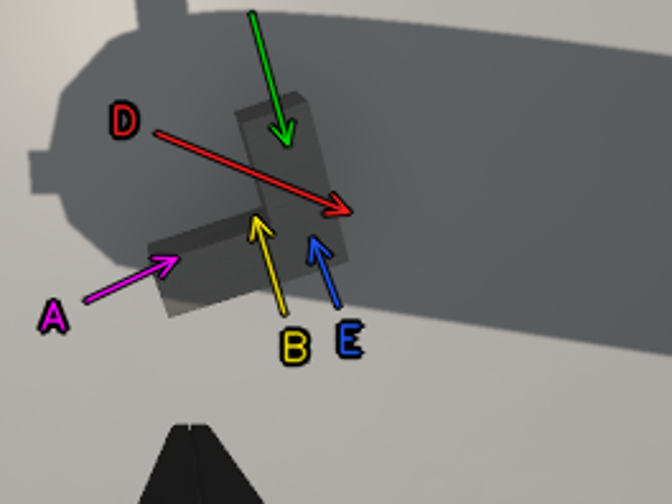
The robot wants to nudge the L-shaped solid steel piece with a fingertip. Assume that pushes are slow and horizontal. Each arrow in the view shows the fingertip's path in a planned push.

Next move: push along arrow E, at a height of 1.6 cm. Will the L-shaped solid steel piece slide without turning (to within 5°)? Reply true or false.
false
